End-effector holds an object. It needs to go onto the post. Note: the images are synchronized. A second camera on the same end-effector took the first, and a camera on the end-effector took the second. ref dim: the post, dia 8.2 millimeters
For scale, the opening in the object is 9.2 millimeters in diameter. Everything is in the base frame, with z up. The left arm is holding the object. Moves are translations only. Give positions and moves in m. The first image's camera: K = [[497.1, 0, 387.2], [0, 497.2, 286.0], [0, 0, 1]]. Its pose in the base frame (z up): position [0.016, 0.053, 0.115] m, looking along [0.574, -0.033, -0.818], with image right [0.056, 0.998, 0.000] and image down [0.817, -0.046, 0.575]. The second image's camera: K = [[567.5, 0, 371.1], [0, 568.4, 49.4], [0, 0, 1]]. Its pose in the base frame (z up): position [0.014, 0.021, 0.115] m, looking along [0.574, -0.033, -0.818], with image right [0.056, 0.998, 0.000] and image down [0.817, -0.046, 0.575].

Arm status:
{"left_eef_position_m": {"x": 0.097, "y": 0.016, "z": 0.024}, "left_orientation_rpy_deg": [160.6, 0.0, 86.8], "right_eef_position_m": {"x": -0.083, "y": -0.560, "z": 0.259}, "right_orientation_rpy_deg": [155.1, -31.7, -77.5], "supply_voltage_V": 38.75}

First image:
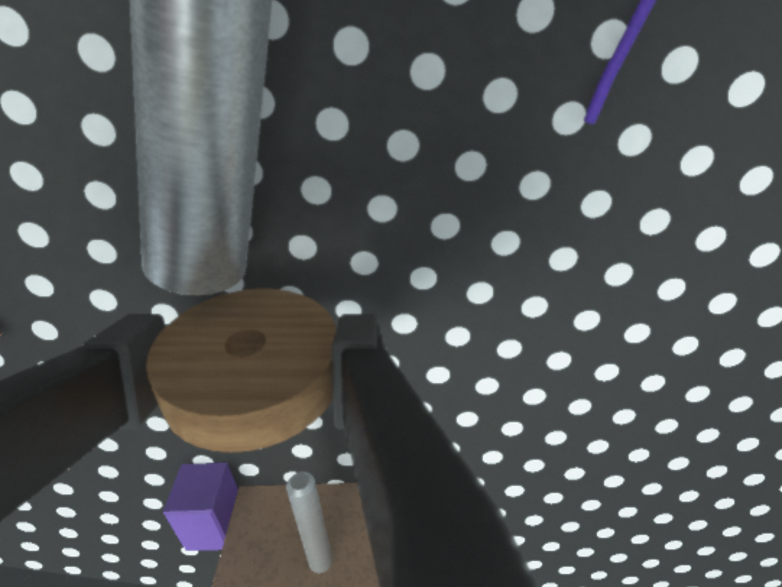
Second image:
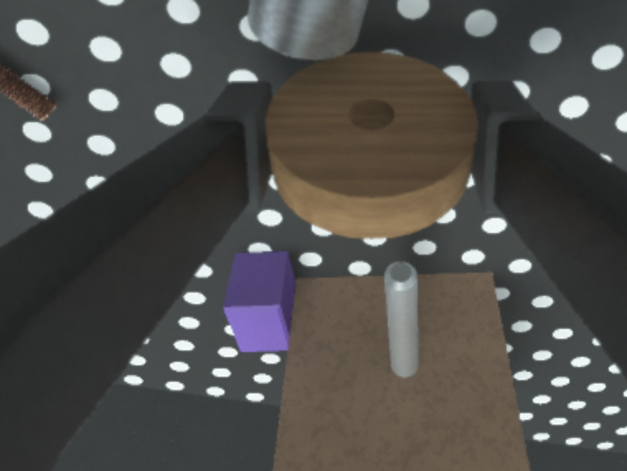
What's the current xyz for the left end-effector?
{"x": 0.097, "y": 0.016, "z": 0.024}

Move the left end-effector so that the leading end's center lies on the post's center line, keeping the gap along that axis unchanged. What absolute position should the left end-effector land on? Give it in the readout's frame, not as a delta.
{"x": 0.097, "y": 0.021, "z": 0.025}
